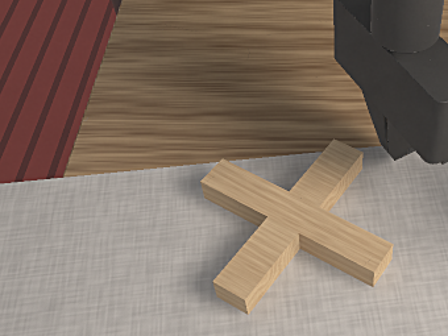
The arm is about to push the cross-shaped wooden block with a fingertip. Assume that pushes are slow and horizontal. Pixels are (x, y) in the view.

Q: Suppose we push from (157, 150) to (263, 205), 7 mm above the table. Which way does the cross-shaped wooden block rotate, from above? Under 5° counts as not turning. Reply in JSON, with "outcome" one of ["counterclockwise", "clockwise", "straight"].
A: {"outcome": "straight"}
